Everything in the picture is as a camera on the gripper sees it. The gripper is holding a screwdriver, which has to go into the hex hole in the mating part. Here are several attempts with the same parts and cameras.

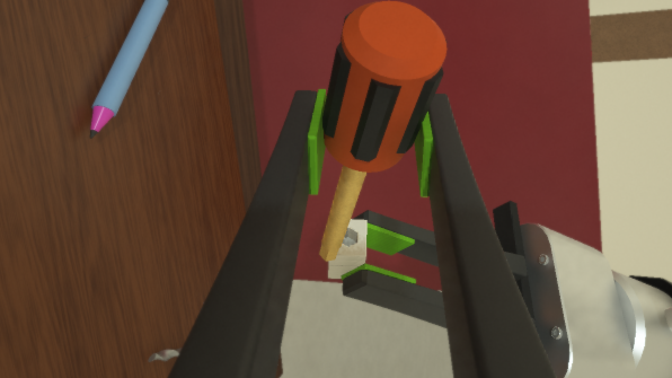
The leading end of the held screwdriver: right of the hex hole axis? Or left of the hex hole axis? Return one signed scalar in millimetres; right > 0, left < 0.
-7
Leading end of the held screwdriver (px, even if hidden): (328, 253)
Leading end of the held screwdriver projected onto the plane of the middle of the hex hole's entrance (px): (328, 253)

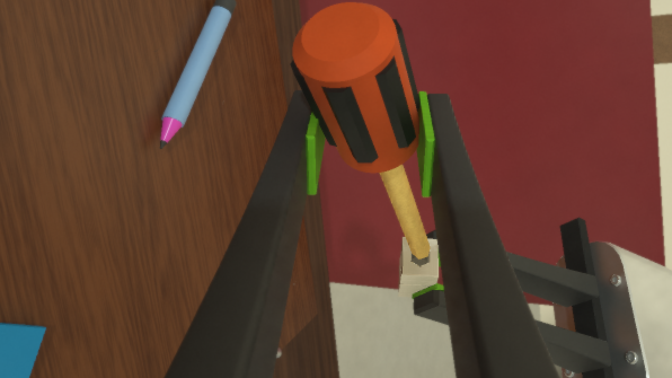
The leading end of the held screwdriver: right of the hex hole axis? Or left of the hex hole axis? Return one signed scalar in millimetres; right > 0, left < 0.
0
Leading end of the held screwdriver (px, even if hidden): (421, 250)
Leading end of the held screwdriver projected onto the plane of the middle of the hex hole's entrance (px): (420, 256)

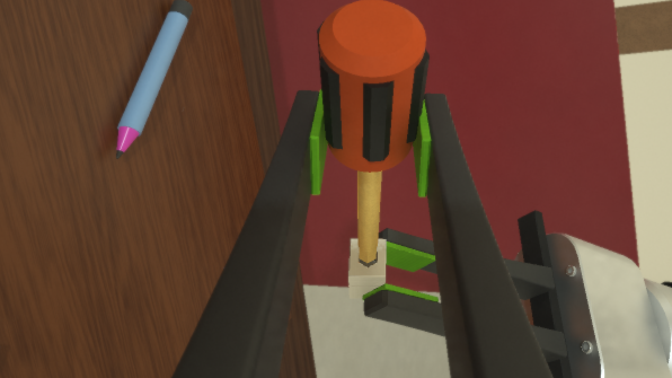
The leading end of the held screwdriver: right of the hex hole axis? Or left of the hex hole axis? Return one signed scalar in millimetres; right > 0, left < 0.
0
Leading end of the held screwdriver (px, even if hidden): (367, 254)
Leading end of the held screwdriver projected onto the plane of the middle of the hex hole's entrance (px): (367, 256)

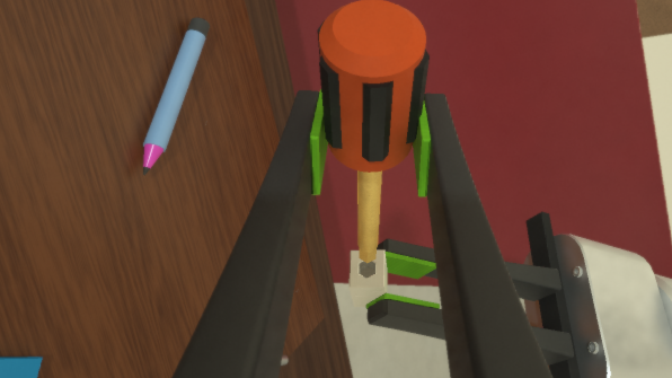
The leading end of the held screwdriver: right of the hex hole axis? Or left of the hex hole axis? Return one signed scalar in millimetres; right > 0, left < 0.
+1
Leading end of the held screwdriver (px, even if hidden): (367, 254)
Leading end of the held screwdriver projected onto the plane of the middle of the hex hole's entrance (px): (370, 267)

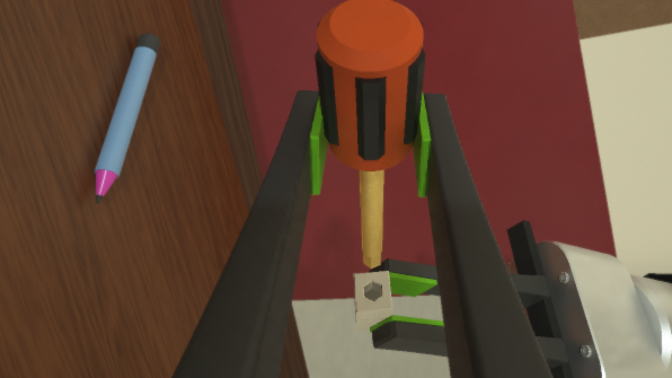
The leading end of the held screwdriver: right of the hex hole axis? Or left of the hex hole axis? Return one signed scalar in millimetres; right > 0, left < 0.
-1
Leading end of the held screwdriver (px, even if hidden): (372, 260)
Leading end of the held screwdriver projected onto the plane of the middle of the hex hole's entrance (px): (371, 274)

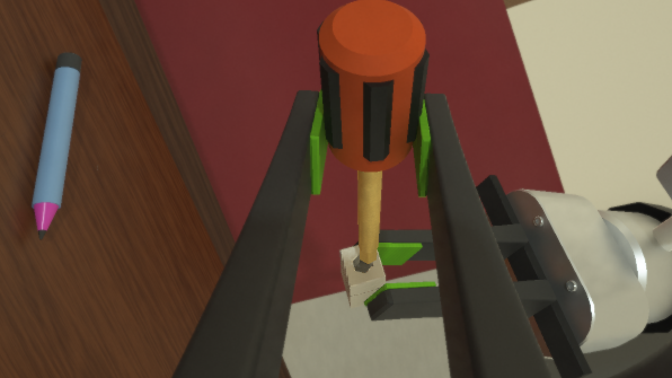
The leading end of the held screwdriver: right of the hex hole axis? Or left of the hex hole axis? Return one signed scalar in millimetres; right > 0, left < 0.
+2
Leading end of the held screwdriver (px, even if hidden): (368, 255)
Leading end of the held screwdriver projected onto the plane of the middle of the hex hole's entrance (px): (368, 258)

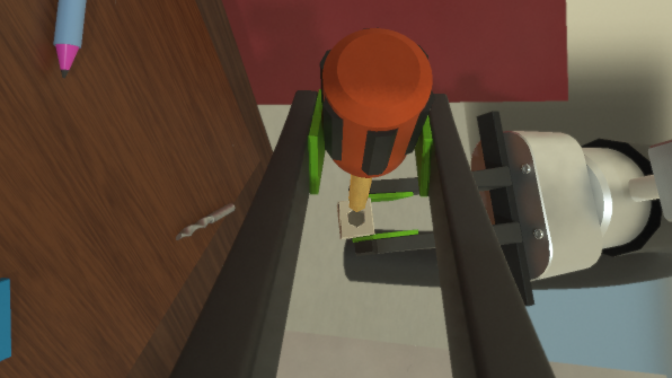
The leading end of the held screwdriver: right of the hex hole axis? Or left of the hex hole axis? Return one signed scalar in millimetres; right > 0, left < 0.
0
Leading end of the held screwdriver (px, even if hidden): (357, 203)
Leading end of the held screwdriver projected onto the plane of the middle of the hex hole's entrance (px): (355, 206)
